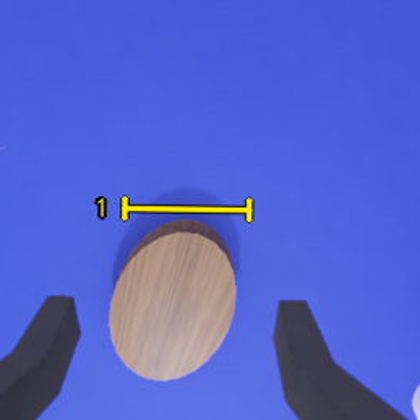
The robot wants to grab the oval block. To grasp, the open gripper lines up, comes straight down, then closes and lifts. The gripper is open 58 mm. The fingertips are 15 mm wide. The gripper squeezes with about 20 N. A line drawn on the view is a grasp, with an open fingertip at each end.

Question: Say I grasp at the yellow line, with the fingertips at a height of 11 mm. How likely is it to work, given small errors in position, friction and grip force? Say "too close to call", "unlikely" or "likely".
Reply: unlikely
